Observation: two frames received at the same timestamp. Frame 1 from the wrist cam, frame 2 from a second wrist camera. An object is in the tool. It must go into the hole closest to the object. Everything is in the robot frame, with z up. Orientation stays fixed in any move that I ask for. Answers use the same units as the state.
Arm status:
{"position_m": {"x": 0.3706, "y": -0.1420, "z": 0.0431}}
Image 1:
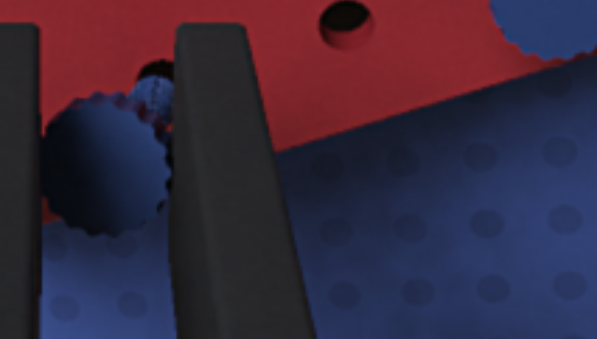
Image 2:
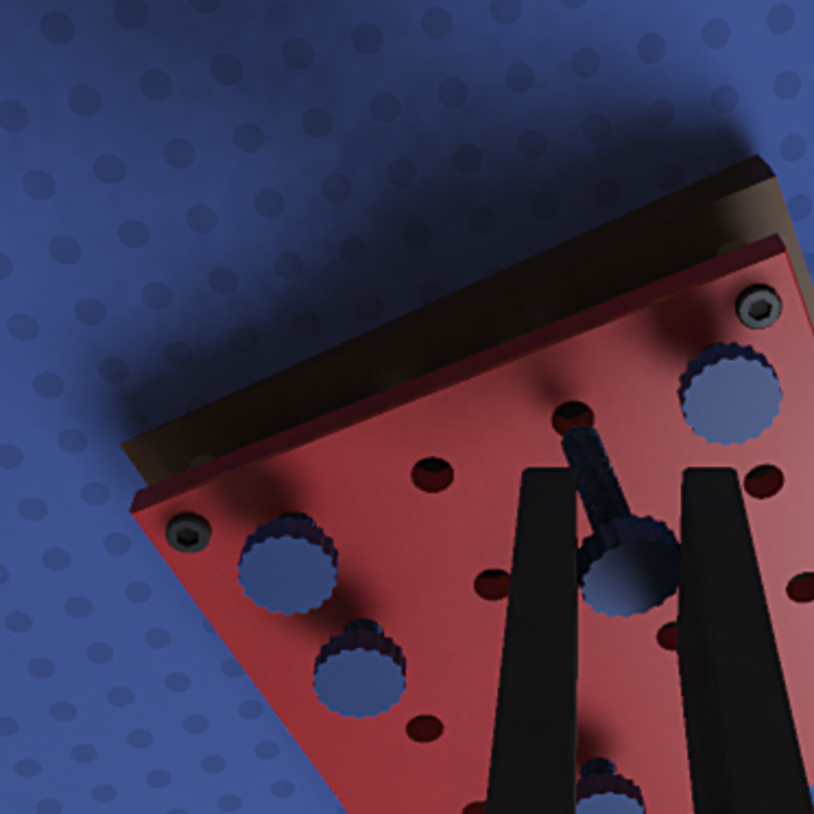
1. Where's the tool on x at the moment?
0.3706
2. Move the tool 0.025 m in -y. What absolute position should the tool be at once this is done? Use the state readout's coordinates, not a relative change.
{"x": 0.3706, "y": -0.1670, "z": 0.0431}
